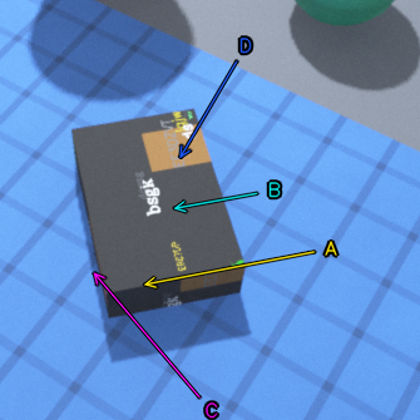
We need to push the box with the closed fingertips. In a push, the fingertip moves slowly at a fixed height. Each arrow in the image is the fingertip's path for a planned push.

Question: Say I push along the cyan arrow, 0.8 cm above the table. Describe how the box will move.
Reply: It slides along with almost no turn.
